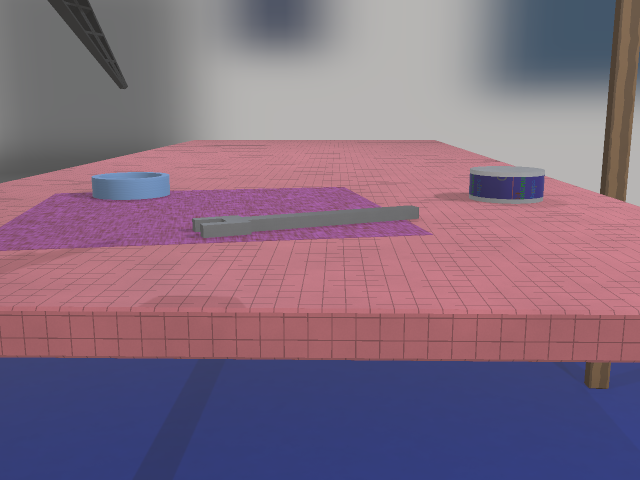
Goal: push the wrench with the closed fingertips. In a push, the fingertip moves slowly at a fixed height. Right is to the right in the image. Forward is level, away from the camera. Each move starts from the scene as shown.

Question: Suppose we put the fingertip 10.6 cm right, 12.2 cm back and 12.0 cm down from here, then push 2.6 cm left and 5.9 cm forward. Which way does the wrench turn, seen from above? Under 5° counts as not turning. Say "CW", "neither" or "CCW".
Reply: CW

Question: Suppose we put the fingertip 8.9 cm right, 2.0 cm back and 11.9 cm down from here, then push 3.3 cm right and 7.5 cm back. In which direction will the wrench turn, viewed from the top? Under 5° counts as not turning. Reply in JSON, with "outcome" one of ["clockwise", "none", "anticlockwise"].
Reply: {"outcome": "anticlockwise"}

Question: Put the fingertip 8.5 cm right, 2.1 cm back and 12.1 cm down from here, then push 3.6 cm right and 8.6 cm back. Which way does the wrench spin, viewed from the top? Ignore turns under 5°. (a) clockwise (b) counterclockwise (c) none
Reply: b

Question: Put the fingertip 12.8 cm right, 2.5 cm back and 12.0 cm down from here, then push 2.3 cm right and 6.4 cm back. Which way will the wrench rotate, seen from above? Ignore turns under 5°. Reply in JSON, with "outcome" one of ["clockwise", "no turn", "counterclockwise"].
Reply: {"outcome": "counterclockwise"}

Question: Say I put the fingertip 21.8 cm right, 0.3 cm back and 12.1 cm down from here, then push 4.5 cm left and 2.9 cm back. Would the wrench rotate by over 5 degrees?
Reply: No
